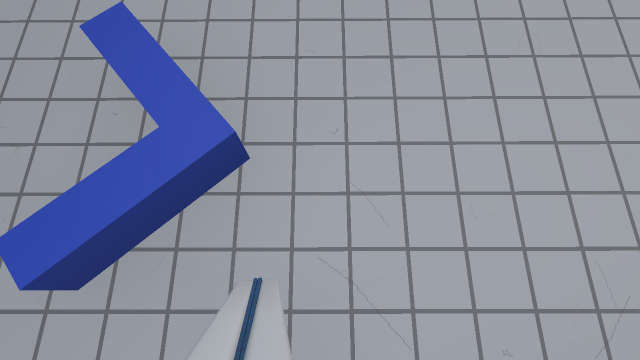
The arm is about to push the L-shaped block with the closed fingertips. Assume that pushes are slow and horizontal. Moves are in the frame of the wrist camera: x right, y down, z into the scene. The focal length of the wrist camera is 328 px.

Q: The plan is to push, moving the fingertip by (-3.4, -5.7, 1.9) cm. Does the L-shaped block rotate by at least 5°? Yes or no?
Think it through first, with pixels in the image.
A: The push goes from (259, 290) to (168, 103).
In the image, it goes mostly up.
The center of mass is at (146, 141). Projected to the push's height, it's at (140, 136).
The push's line passes right of the center of mass.
Pushing up, right of the center of mass, turns it counterclockwise.
Answer: Yes

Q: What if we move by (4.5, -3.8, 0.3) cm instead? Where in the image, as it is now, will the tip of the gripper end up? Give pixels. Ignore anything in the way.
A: (418, 155)

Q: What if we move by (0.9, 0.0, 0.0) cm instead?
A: (293, 290)

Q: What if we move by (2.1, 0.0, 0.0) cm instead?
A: (332, 290)
